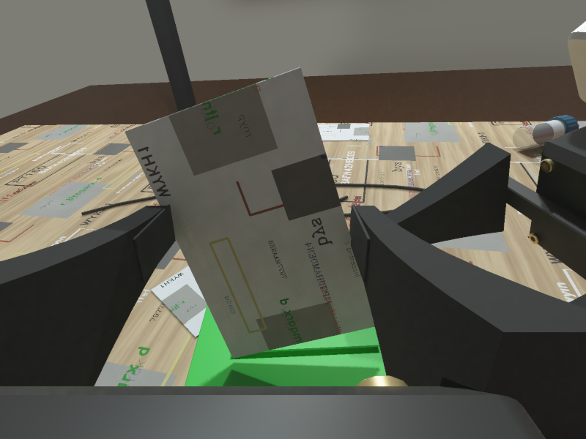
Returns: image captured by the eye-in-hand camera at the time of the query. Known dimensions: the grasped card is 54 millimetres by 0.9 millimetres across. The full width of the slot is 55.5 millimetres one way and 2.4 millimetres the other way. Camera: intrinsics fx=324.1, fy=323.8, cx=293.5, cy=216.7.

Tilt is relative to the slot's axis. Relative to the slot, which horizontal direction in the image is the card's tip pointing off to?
Right

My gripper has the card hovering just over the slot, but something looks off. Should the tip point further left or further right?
Further left.

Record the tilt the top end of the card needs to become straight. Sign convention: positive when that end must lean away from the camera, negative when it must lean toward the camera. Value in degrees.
-18°

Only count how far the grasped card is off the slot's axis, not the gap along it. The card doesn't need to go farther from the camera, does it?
Yes, it does.

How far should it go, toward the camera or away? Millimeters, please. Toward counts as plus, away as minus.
-1.3 mm

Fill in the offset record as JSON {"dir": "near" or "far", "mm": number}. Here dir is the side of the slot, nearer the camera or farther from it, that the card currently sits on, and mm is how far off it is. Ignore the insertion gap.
{"dir": "near", "mm": 1.3}
